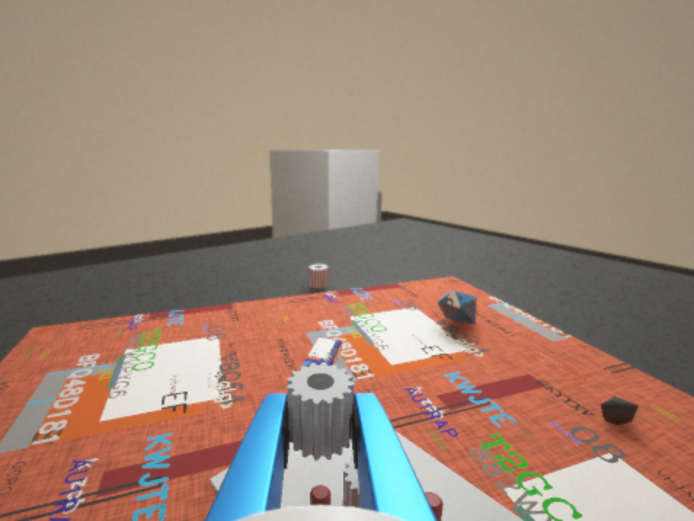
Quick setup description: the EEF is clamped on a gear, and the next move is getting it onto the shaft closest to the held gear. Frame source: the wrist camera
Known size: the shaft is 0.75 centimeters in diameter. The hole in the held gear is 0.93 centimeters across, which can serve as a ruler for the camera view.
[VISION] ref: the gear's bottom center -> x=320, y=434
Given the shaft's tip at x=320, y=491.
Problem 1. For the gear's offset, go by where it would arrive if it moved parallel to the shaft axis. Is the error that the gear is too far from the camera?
Yes
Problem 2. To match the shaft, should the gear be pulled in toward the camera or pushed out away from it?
Pulled in
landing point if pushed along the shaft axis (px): x=320, y=477
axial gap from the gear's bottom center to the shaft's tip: 19.3 mm
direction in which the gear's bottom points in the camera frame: [0.00, 0.96, 0.29]
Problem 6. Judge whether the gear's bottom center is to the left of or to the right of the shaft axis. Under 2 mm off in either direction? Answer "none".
none
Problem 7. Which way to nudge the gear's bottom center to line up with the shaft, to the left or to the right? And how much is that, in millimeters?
0.0 mm
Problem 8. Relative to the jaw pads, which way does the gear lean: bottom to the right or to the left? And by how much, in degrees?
0 degrees
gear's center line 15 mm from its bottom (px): x=320, y=398
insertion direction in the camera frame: [0.00, 0.96, 0.29]
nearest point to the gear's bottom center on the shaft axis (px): x=320, y=447
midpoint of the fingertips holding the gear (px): x=320, y=412
